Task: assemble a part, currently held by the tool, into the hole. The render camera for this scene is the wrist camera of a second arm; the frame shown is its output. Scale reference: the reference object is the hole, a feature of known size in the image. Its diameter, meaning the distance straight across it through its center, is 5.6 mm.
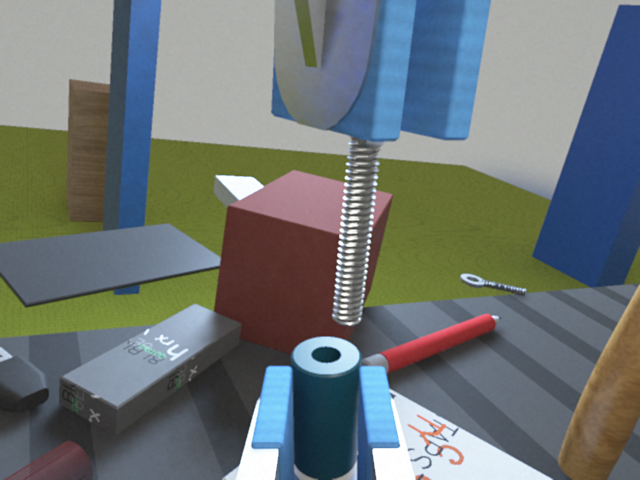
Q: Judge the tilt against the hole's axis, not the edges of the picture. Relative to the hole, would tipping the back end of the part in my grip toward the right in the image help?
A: No
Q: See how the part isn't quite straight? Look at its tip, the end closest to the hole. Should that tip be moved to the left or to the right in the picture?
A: Right
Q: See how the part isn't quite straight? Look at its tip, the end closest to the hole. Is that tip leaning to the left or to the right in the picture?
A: Left
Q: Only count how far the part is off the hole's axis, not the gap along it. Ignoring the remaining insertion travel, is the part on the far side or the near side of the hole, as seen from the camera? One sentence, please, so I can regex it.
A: It is on the near side.
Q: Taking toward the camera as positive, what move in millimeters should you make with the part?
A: -4.6 mm
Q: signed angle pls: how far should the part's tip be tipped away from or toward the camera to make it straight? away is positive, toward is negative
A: +2.3°
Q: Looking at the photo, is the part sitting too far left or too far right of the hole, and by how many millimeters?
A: Too far right, 3.4 mm
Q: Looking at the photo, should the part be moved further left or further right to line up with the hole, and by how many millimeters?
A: Further left, 3.4 mm
